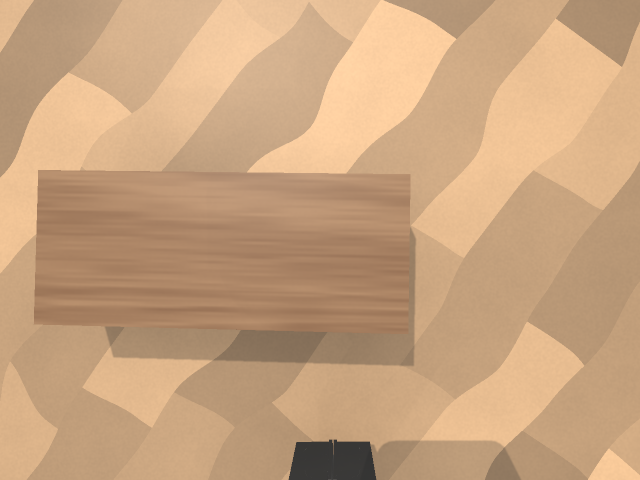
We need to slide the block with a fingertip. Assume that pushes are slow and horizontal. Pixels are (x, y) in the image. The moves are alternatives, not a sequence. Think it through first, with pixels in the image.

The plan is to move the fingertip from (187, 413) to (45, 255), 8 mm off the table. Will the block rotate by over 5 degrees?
Center of mass: (233, 250)
Looking along the push, its line passes 36 mm left of the center of mass.
Pushing on the left turns it clockwise.
Answer: Yes

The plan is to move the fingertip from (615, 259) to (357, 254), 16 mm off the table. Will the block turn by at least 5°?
Center of mass: (233, 250)
The line of the push goes through the center of mass.
That leaves almost no lever to turn it.
Answer: No.

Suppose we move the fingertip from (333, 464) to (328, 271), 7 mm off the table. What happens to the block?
Center of mass: (233, 250)
Looking along the push, its line passes 22 mm right of the center of mass.
Pushing on the right turns it counterclockwise.
Answer: It slides, and turns counterclockwise by about 20° (seen from above).
